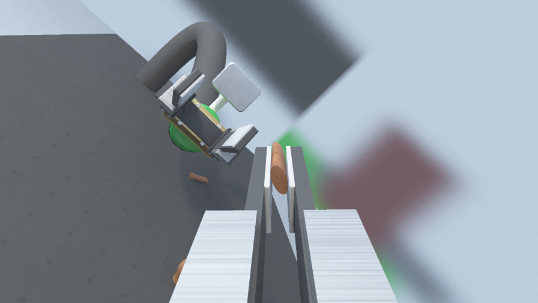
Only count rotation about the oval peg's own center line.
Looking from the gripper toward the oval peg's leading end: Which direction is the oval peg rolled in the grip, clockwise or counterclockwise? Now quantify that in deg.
18° counterclockwise
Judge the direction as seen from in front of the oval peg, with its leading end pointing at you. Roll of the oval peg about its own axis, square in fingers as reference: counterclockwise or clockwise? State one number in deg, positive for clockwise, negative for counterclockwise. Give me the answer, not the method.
18
